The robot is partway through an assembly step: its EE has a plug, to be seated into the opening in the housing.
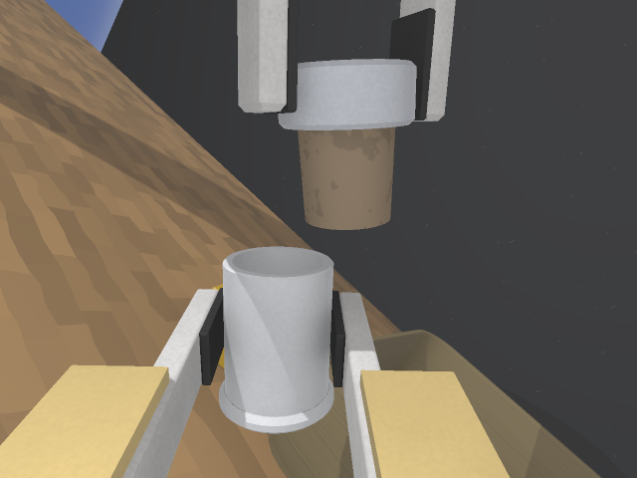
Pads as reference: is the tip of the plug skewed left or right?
right
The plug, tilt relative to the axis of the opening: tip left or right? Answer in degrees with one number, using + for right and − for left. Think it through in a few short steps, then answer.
Tip at [347, 217]
30 mm back along its center line: [345, 77]
If it were straight, that would be at [354, 78]
The difference has a component of 10.0 px left
At about 4.79 px/mm, that's 10.0 / 4.79 = 2.1 mm
Its back end leans asin(2.1 / 30) = 4° that way, so its tip points right
So: 4
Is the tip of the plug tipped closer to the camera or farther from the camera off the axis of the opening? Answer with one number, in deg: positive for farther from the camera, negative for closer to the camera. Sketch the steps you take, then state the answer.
If it were straight, the plug would be seen about 79° from end-on
It's seen about 75° from end-on
Its back end leans 79 - 75 = 4° closer to the camera, so its tip points farther from the camera
So: 4
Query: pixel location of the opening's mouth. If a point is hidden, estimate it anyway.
[278, 260]
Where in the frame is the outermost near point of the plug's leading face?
[350, 229]
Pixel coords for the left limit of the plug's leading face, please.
[305, 219]
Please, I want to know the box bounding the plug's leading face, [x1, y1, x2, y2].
[305, 207, 390, 229]
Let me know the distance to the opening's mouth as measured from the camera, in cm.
10.1 cm
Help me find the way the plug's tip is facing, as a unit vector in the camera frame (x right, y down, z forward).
[0.04, 0.95, 0.31]
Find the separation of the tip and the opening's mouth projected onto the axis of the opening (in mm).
10.5
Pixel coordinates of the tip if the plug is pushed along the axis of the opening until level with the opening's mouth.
[345, 261]
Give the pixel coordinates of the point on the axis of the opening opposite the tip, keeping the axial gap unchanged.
[279, 215]
